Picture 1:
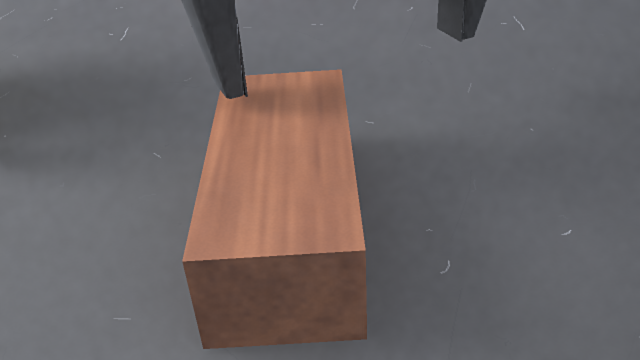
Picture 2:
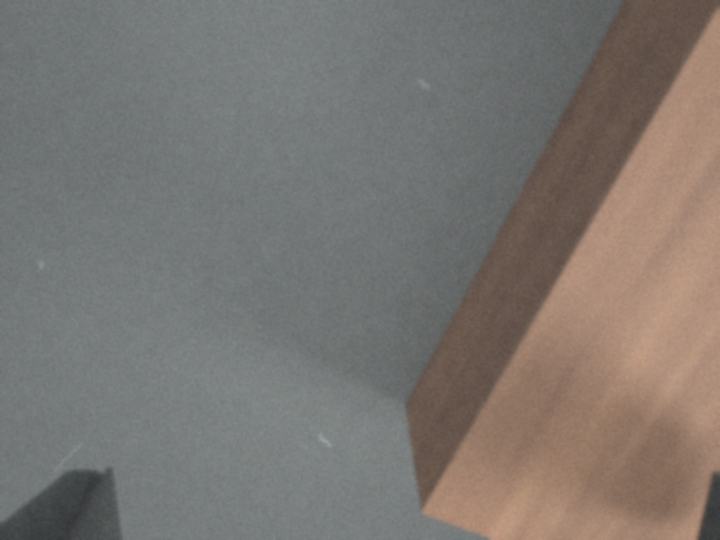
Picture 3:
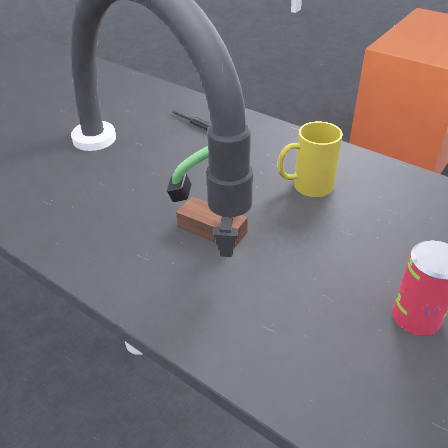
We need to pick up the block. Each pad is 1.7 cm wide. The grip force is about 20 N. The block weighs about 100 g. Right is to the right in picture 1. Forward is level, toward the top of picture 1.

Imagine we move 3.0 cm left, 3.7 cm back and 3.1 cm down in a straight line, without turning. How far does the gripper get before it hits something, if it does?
About 1.0 cm
